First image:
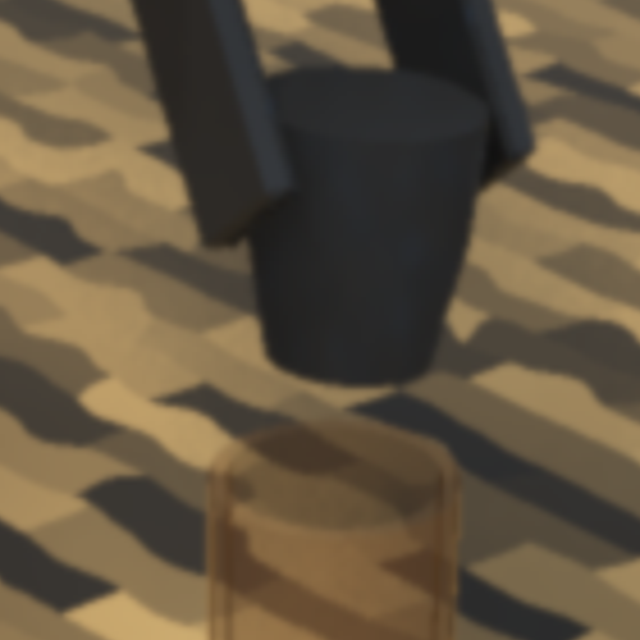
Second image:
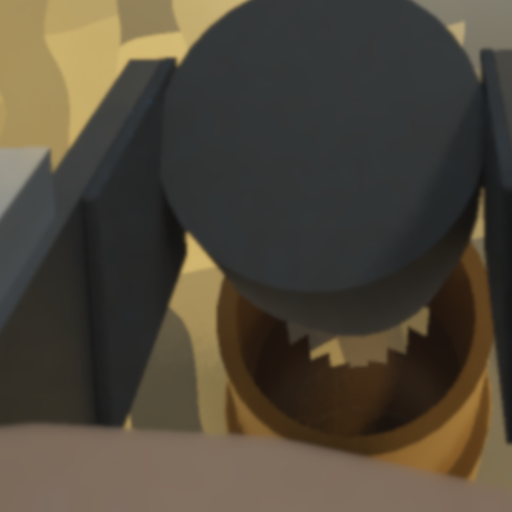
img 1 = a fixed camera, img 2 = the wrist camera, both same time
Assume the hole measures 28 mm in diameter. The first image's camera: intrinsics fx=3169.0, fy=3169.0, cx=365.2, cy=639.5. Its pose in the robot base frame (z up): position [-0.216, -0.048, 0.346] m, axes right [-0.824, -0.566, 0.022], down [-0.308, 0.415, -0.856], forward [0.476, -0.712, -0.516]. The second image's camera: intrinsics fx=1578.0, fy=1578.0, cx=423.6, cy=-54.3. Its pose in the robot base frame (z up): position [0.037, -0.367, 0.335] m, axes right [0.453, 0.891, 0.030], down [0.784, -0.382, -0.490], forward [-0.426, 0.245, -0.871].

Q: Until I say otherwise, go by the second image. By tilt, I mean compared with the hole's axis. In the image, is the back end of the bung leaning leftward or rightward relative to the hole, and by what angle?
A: Leftward, 5°
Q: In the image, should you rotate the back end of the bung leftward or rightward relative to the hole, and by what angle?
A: Rightward, 5°
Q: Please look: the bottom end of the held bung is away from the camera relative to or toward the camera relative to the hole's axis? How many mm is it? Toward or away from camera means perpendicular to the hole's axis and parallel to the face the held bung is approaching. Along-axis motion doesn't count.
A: 3 mm away
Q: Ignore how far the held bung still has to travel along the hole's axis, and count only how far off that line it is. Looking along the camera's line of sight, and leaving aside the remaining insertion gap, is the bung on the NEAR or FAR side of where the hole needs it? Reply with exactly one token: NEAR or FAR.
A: FAR
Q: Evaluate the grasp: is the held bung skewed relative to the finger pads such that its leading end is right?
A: yes
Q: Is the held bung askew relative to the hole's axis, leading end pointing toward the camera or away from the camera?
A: away
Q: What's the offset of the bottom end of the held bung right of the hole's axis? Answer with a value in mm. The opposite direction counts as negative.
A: 0
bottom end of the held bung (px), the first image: x=347, y=355
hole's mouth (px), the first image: x=334, y=476
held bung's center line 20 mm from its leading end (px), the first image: x=360, y=203
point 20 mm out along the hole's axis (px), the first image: x=337, y=336
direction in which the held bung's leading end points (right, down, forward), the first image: [-0.08, 0.89, 0.45]
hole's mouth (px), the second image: x=356, y=313
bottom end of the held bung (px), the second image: x=355, y=237
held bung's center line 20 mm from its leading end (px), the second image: x=336, y=175
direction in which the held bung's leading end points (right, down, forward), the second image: [0.05, 0.46, 0.89]
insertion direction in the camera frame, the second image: [-0.03, 0.49, 0.87]
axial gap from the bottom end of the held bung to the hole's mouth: 19 mm
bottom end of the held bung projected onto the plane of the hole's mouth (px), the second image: x=356, y=289
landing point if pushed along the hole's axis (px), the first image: x=345, y=486
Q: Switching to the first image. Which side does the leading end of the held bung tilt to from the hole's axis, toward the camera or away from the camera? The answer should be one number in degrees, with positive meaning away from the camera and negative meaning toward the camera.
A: -4
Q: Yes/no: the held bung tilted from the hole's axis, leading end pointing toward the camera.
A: yes
